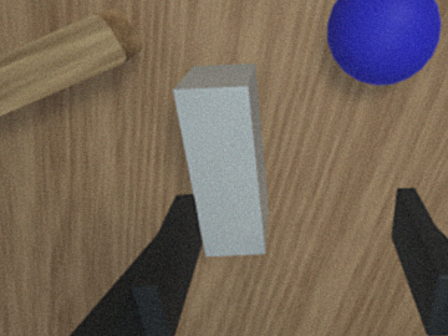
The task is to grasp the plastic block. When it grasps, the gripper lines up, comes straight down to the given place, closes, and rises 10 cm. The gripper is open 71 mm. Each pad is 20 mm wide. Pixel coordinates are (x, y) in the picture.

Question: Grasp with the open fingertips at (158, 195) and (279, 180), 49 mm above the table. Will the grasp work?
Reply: No
